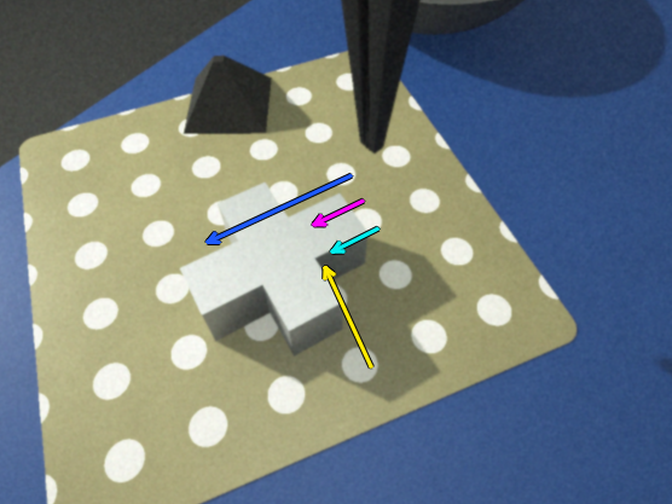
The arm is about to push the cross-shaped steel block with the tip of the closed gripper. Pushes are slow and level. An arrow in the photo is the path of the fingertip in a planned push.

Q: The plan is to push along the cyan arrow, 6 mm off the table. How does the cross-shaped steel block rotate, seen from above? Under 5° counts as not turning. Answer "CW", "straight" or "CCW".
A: straight
